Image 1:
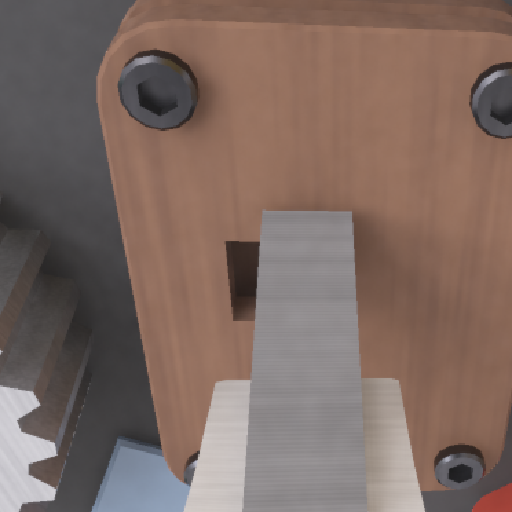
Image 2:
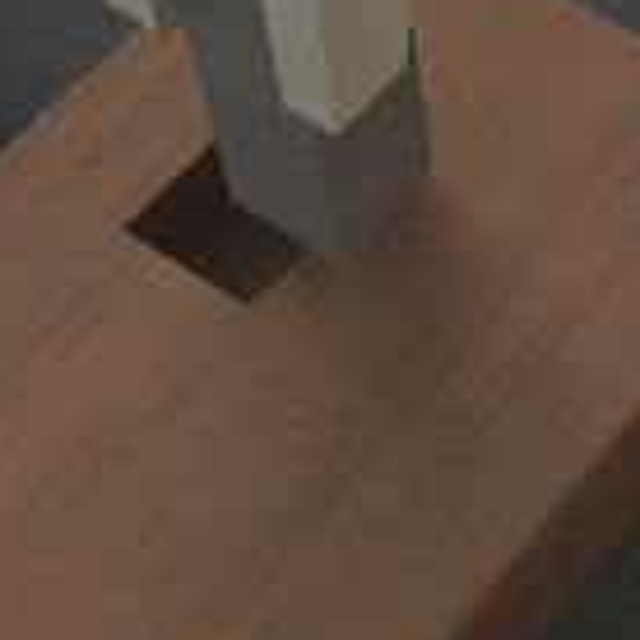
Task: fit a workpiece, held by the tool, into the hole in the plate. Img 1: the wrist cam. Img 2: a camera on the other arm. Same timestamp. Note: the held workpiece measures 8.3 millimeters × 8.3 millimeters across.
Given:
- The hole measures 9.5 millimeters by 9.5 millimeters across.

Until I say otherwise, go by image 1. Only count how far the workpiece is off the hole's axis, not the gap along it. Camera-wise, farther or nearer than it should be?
Nearer
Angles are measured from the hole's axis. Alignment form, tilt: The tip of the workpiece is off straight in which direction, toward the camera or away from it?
The tip is off straight by 6.7° toward the camera.
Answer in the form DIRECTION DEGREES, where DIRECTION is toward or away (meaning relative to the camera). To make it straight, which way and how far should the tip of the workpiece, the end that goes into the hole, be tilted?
away 6.7
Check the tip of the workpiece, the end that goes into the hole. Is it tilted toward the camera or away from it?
Toward the camera
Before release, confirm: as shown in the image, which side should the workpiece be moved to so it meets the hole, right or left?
Left
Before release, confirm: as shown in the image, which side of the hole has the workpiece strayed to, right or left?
Right
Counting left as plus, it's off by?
-2.9 mm
